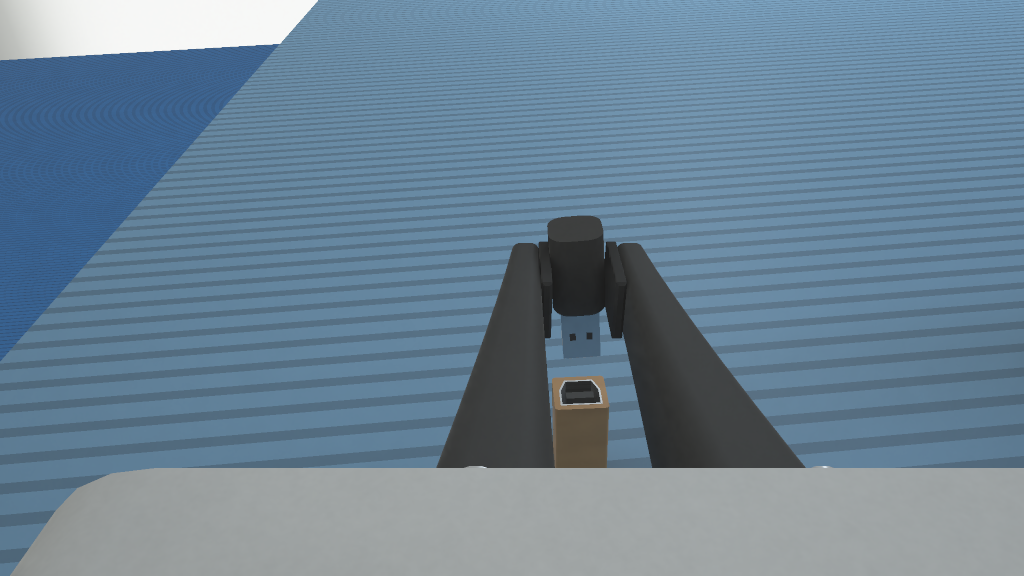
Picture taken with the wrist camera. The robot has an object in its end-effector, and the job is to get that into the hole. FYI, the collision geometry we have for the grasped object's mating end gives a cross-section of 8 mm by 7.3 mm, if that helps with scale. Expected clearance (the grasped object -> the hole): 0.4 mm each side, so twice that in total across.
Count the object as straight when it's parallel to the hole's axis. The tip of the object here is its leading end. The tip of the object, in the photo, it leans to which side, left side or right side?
right
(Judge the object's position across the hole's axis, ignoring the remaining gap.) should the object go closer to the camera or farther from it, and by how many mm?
farther from the camera, 1.6 mm
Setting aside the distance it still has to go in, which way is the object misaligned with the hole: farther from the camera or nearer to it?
Nearer
